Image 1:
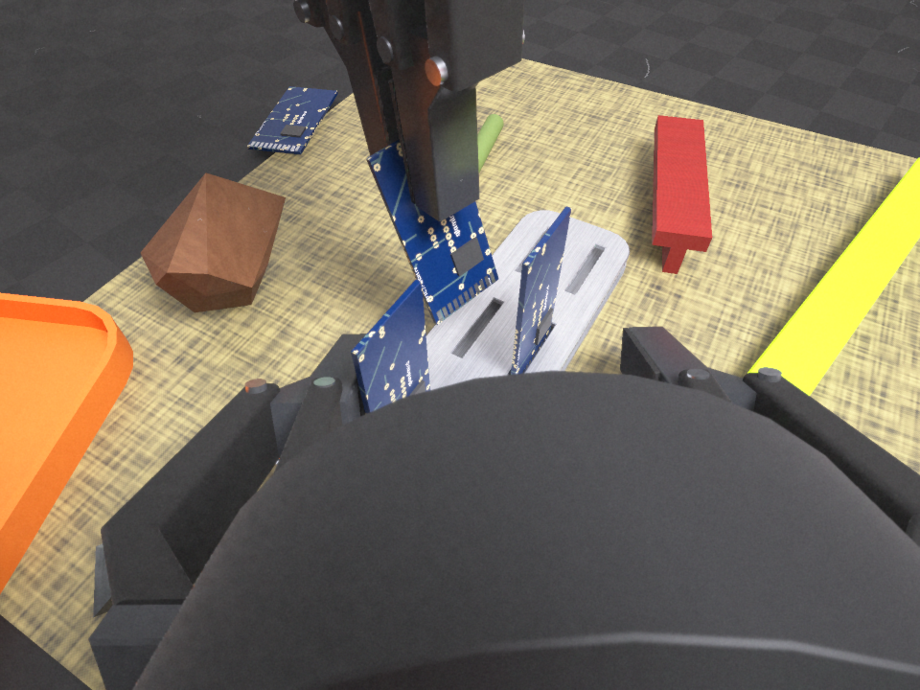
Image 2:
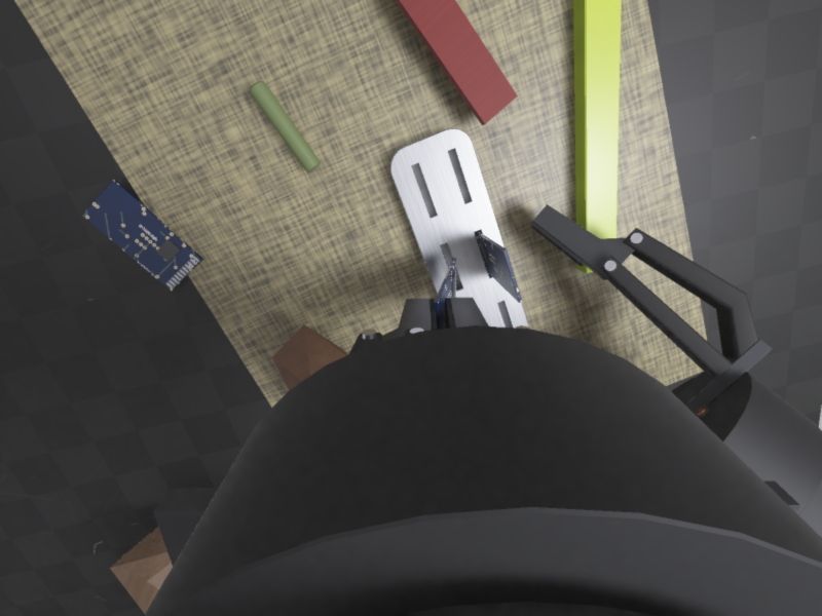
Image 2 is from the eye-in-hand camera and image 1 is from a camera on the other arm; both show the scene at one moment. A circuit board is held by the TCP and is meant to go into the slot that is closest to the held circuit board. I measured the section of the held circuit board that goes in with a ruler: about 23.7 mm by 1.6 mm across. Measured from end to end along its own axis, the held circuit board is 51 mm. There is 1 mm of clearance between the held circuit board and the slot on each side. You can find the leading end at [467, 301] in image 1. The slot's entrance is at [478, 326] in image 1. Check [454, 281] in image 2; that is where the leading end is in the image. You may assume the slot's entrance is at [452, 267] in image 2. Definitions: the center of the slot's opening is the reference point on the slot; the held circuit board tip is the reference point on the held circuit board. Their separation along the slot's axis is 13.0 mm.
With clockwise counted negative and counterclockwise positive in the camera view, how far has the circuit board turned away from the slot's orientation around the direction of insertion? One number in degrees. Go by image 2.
-19°
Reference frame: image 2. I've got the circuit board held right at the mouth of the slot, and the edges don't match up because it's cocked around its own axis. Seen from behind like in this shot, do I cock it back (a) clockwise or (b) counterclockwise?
b
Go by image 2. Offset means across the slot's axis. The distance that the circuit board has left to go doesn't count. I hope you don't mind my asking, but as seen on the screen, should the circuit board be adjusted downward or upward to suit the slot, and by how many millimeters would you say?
Upward, 3.7 mm
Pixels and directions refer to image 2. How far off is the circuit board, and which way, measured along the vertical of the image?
3.7 mm toward the bottom
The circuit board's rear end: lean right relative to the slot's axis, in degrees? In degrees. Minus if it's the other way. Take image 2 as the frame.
-17
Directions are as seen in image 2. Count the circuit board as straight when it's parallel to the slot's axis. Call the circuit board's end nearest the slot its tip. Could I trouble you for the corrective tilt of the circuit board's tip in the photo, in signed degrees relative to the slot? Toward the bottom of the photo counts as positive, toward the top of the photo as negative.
+7°
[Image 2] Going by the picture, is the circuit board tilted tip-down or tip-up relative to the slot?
tip-up
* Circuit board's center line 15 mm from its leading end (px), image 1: [452, 258]
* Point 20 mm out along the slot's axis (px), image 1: [479, 280]
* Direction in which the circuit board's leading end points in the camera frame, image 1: [0.28, 0.72, 0.64]
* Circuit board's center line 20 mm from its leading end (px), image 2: [448, 297]
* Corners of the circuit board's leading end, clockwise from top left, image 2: [453, 257], [456, 257], [456, 303], [452, 303]
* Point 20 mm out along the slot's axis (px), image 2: [459, 277]
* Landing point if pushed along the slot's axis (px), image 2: [450, 274]
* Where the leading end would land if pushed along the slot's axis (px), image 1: [467, 330]
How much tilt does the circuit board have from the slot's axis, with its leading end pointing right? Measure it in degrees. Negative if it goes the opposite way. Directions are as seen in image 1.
16
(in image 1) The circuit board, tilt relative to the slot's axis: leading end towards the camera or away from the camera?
Towards
